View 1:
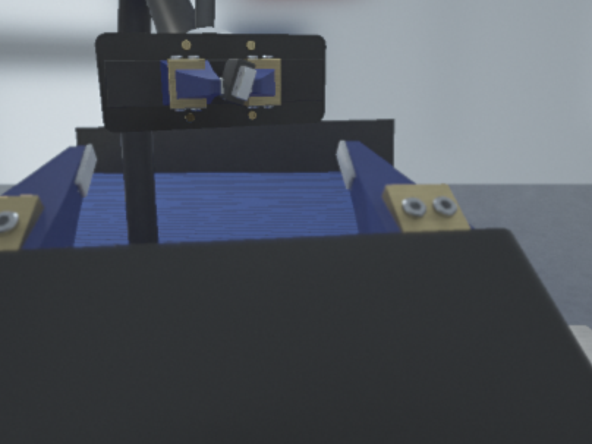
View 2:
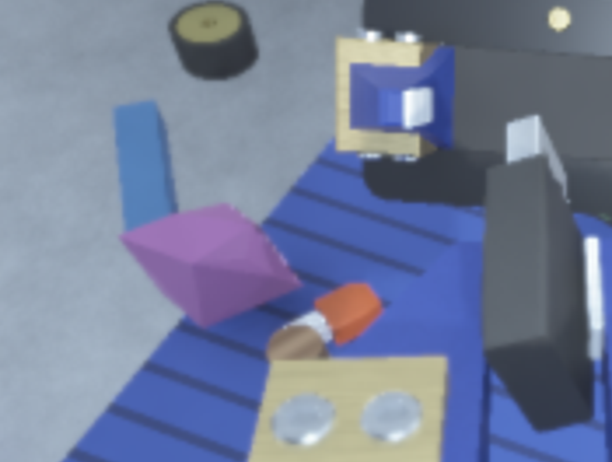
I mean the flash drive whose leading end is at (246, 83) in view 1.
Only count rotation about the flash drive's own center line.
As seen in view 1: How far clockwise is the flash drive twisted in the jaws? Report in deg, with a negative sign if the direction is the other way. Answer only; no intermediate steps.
20
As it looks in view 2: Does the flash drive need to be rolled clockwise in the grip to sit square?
Yes
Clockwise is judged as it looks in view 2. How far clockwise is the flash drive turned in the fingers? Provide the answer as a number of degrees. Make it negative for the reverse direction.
-20
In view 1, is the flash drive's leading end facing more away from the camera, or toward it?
Toward
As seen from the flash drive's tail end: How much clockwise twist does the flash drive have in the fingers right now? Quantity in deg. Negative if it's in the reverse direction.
-20
